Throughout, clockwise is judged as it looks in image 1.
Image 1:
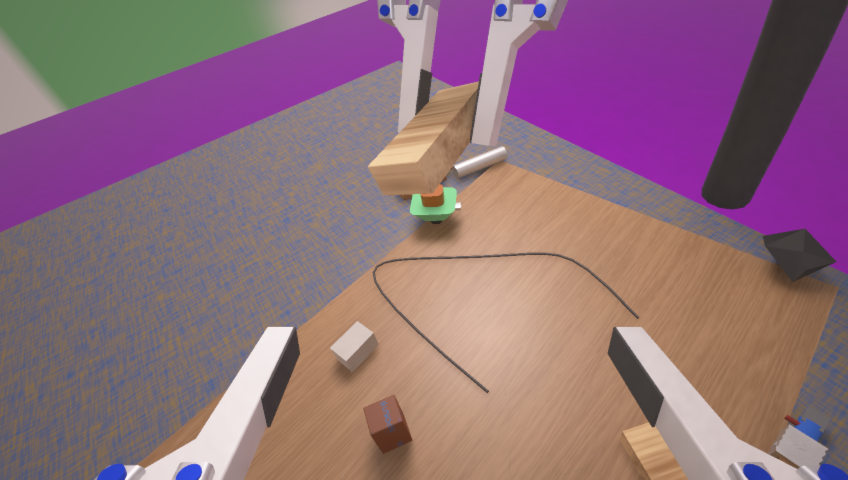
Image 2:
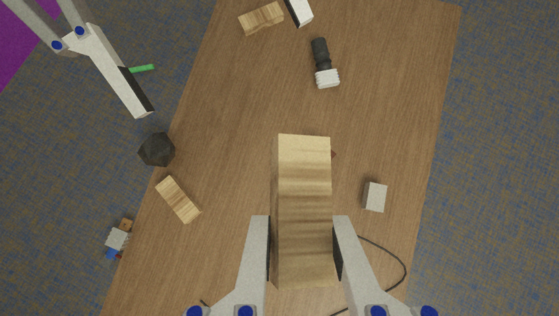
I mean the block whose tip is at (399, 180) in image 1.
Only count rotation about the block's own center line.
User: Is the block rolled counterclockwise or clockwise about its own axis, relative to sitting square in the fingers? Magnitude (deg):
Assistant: counterclockwise, 16°
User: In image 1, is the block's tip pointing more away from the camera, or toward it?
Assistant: toward
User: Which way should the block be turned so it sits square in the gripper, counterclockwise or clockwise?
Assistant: clockwise
